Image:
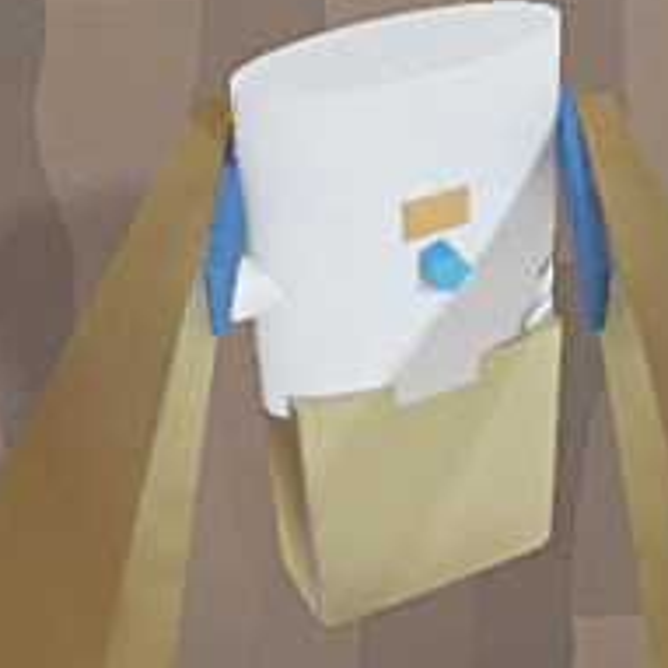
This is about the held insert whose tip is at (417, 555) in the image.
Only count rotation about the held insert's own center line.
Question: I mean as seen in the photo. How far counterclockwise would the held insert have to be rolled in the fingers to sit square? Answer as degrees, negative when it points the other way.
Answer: -26
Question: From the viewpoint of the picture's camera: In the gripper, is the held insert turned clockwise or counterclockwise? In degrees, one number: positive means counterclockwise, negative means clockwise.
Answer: +26
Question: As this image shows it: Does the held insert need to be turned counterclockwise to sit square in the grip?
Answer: no
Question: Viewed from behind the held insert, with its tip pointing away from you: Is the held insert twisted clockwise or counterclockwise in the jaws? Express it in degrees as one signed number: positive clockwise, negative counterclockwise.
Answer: -26
